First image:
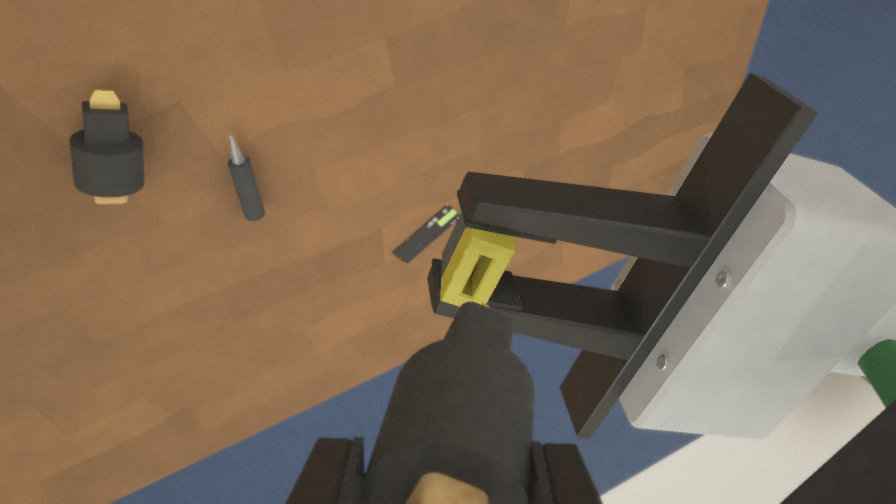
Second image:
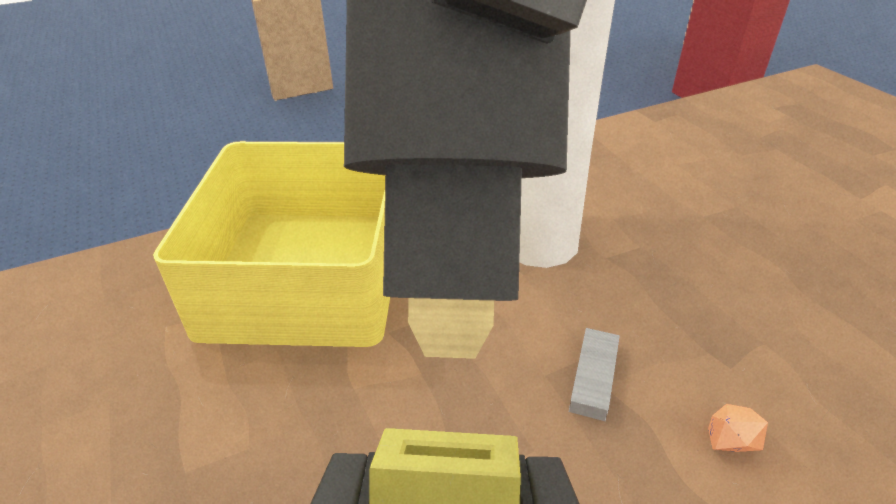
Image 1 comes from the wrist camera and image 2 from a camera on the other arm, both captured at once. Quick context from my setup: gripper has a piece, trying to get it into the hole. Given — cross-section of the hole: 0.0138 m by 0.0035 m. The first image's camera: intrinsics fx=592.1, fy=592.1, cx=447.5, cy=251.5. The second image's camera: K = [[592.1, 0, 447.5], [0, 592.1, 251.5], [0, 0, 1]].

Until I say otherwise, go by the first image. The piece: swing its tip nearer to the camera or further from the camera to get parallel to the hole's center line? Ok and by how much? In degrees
3 degrees nearer
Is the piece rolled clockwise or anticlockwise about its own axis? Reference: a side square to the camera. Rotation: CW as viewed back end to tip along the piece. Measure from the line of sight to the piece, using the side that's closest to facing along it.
clockwise
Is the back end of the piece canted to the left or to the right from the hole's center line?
left
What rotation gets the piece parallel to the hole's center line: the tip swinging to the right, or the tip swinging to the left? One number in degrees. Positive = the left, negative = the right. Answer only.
8
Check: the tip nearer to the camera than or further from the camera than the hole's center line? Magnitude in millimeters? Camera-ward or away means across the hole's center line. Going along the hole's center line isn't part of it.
0 mm
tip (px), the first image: (478, 314)
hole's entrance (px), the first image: (476, 277)
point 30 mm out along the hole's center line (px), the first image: (480, 355)
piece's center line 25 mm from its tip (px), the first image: (465, 385)
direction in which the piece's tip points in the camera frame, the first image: [0.16, -0.51, 0.84]
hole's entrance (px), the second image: (447, 449)
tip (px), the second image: (450, 356)
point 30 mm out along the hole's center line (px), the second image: (452, 266)
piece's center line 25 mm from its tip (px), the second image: (454, 195)
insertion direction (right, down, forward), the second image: [-0.03, 0.98, 0.18]
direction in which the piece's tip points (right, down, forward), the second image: [-0.02, 1.00, 0.03]
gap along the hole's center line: 16 mm
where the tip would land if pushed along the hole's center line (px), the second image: (447, 449)
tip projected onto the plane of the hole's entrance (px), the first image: (476, 277)
